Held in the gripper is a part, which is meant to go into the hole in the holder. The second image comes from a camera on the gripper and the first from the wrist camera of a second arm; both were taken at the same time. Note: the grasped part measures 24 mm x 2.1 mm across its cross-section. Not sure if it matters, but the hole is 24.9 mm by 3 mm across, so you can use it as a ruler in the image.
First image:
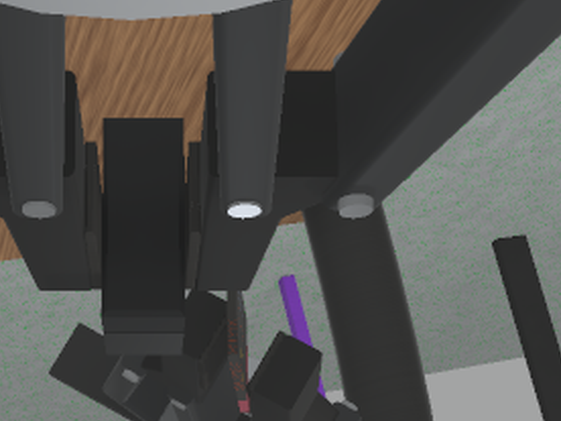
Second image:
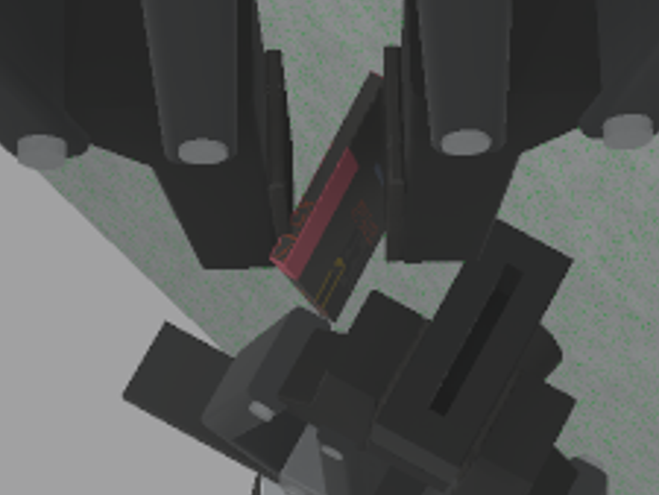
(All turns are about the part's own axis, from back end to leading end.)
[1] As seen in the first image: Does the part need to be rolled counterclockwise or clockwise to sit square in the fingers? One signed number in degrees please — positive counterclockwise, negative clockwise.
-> -31
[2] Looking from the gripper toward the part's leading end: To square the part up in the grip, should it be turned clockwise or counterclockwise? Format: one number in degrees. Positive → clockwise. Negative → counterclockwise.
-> -31
